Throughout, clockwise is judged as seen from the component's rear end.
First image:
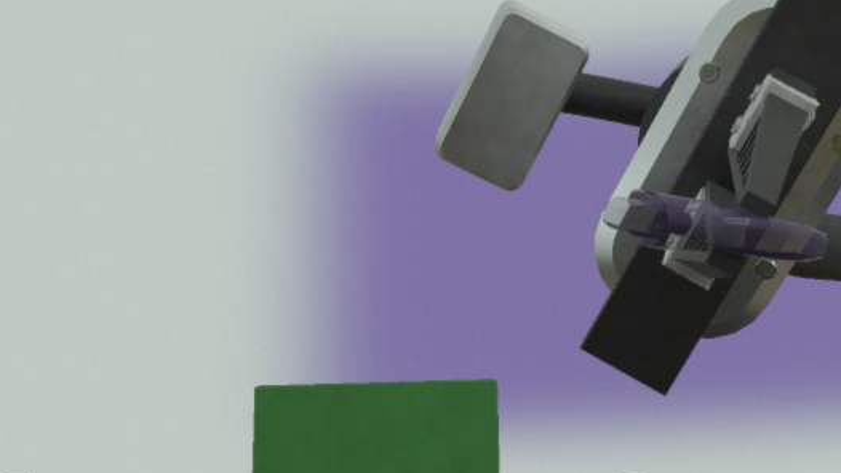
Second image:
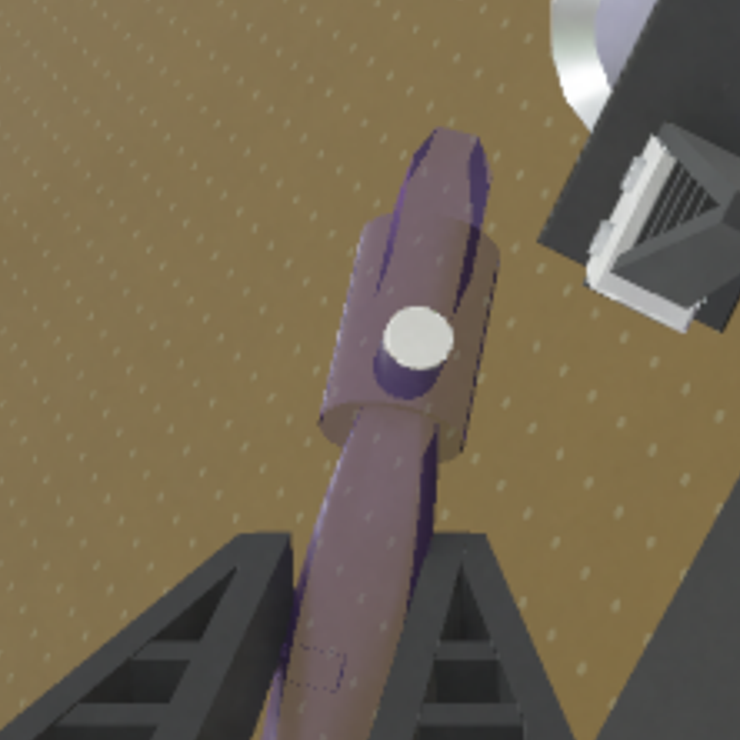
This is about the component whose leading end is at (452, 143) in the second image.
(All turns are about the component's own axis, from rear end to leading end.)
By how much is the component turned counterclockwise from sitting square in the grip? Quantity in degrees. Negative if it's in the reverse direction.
-16

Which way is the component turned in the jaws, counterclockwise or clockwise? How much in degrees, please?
16° clockwise
